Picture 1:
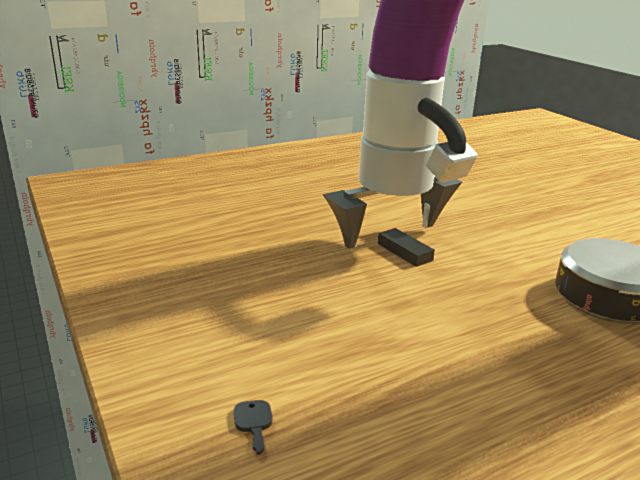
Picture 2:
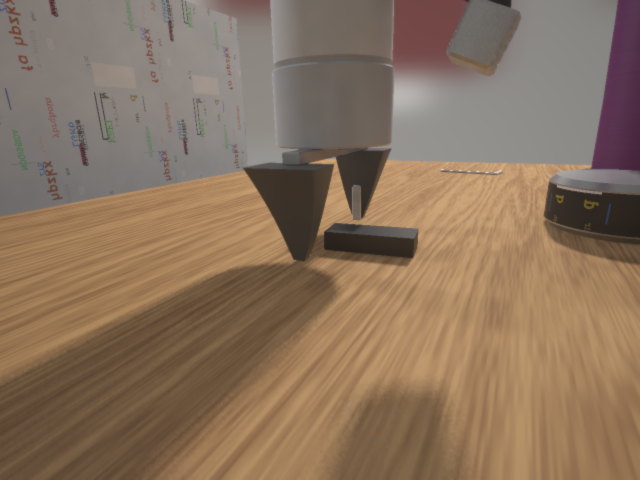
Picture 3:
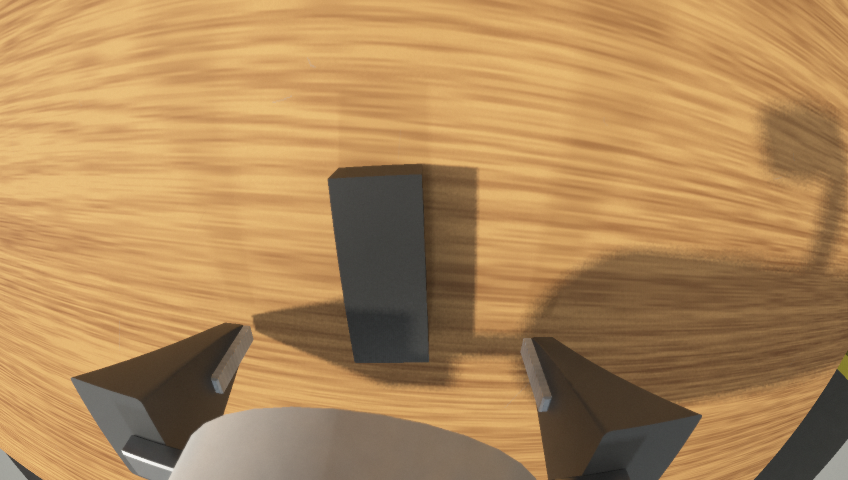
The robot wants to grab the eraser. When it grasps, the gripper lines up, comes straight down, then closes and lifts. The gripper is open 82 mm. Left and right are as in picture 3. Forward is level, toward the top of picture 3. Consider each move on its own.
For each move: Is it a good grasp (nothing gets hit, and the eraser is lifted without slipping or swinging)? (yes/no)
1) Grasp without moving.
yes
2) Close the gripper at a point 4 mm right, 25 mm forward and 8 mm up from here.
no
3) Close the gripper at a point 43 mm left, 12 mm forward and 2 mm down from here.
no
